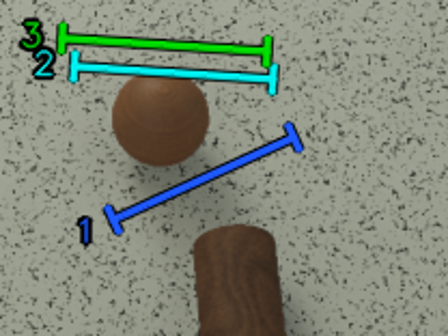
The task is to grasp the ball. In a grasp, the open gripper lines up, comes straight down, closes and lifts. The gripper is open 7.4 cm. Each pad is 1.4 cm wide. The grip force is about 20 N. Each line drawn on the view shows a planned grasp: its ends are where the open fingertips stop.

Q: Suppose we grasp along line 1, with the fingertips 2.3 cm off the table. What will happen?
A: The fingers miss it, and close on air.
